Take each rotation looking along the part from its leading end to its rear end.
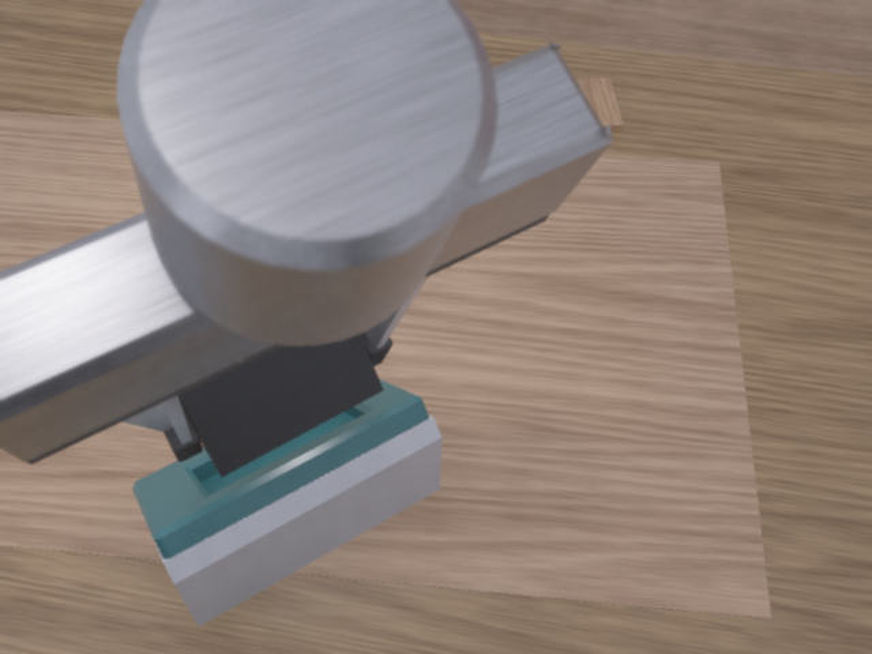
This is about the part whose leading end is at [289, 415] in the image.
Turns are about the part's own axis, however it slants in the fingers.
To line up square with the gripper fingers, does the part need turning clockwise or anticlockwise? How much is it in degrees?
0°
